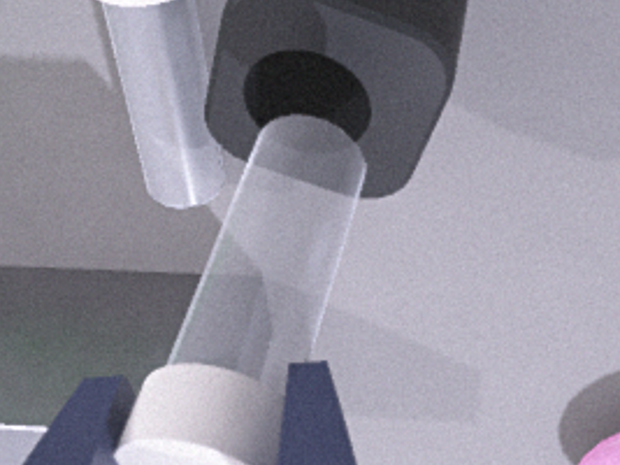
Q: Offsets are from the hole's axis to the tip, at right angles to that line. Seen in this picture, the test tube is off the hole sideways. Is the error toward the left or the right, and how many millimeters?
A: Toward the right, 2.8 mm
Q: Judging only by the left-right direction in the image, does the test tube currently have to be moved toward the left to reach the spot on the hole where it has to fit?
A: Yes
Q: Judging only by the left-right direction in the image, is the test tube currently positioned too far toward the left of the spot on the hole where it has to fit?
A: No
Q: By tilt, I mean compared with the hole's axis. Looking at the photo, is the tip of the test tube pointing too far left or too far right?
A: It's pointing too far right.
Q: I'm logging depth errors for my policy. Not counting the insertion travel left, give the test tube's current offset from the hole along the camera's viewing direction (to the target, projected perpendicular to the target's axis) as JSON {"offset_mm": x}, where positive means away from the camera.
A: {"offset_mm": -1.8}
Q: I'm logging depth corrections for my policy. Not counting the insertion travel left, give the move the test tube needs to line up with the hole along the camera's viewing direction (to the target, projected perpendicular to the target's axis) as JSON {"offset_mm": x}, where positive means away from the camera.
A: {"offset_mm": 1.8}
